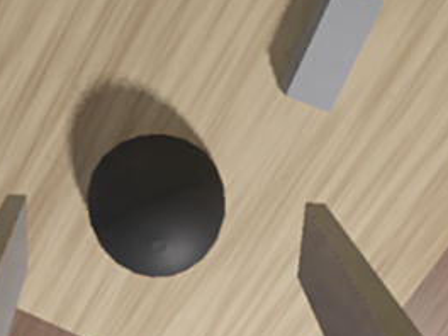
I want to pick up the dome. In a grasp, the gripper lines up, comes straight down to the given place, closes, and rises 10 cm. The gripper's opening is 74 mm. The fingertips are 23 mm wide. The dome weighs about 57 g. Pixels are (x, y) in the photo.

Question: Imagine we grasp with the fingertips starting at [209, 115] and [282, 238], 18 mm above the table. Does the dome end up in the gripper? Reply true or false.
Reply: false
